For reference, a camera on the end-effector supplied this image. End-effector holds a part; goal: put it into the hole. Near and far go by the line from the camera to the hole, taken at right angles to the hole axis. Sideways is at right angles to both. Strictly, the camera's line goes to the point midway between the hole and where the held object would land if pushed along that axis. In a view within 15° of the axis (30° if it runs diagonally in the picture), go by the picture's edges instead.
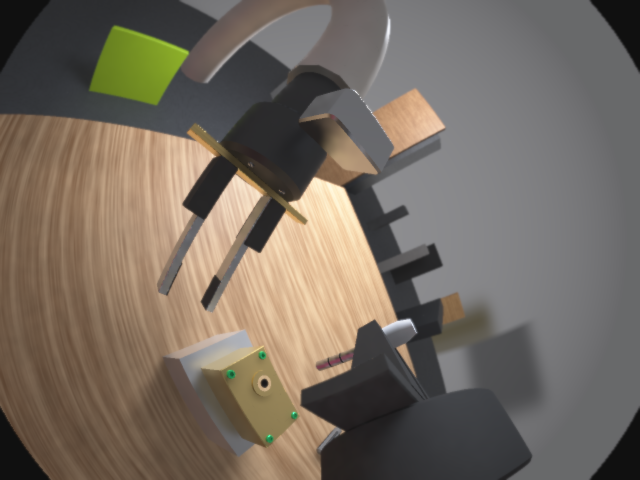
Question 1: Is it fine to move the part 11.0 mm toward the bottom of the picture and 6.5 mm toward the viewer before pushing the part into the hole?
Not yet. Swing the part's tail end 13 degrees toward the bottom of the picture and 9 degrees toward the viewer, pivoting on its tip. Then make that move, and guide it straight in.
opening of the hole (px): (264,383)
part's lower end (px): (317,366)
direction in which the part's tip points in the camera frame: [-0.83, 0.50, 0.24]
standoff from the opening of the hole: 42.7 mm
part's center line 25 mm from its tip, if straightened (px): (353,362)
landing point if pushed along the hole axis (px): (271,368)
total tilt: 16 degrees
